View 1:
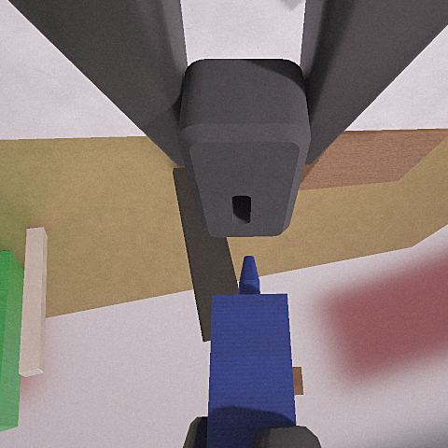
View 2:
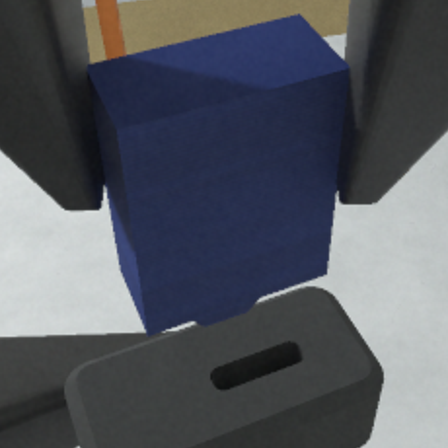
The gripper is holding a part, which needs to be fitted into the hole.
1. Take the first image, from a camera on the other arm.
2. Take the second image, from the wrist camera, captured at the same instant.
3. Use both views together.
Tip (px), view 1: (248, 261)
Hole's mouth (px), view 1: (241, 210)
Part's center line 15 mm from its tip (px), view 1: (250, 355)
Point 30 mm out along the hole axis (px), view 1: (241, 378)
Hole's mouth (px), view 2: (257, 365)
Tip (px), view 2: (224, 314)
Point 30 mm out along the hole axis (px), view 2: (260, 213)
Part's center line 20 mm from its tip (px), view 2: (220, 202)
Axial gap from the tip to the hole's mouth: 12.1 mm
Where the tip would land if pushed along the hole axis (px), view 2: (226, 367)
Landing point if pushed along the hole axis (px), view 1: (248, 201)
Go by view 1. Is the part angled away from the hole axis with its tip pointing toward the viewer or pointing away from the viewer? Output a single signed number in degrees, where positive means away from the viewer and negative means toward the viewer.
0
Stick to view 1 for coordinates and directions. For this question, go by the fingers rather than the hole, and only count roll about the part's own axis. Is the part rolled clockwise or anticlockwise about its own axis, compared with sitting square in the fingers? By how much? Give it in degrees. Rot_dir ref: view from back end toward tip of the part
21 degrees anticlockwise
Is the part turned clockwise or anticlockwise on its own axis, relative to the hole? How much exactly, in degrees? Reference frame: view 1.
0 degrees
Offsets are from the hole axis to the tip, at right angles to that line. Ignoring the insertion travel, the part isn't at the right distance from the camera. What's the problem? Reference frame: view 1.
It's too close to the camera.
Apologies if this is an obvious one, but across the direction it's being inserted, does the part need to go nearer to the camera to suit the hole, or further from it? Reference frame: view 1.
further
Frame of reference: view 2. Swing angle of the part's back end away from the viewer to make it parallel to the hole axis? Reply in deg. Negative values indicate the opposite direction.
0
